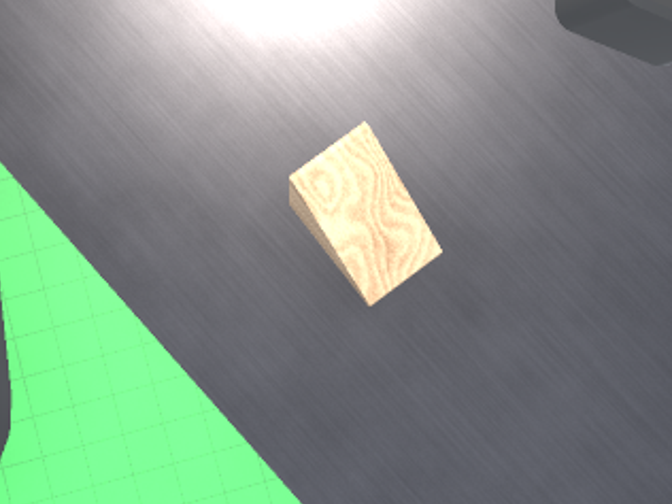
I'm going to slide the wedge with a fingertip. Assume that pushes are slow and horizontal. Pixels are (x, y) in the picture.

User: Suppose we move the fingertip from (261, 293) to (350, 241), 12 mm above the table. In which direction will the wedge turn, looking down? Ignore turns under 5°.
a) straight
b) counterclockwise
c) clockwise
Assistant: b
